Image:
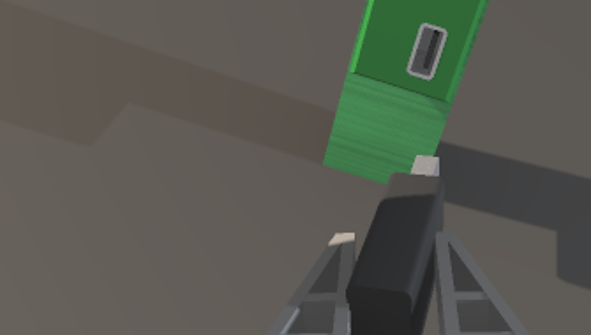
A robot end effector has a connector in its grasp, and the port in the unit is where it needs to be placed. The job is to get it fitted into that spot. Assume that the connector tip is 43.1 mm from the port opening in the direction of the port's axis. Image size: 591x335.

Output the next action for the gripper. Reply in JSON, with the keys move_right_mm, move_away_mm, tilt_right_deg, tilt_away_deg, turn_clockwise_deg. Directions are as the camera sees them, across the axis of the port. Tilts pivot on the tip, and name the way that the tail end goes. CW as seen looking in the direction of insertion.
{"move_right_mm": -7.2, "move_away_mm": -5.3, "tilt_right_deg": 3, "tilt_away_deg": 3, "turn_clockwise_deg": 16}

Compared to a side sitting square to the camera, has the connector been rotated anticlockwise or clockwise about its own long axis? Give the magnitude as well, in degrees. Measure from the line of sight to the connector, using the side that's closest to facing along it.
14 degrees anticlockwise
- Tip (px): (427, 181)
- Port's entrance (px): (426, 52)
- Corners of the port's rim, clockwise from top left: (424, 26), (444, 32), (429, 76), (410, 70)
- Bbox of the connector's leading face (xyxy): [416, 154, 439, 208]
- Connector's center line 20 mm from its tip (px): (409, 239)
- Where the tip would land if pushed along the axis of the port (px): (451, 78)
